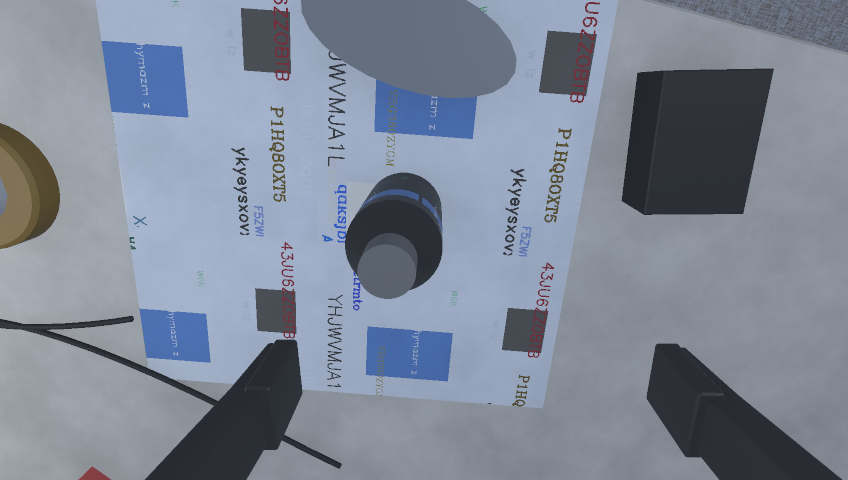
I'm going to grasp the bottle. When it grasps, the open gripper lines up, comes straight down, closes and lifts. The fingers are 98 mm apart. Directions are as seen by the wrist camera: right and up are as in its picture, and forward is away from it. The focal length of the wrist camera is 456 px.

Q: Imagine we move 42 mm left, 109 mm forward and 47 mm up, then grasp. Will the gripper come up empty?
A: Yes.

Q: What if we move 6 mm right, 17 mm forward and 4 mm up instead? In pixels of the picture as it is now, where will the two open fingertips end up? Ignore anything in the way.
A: (333, 338) and (642, 341)

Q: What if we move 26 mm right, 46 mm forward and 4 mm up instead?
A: (399, 324) and (657, 327)

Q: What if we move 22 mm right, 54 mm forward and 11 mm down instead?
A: (392, 356) and (639, 359)

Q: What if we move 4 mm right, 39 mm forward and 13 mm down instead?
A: (338, 371) and (607, 375)
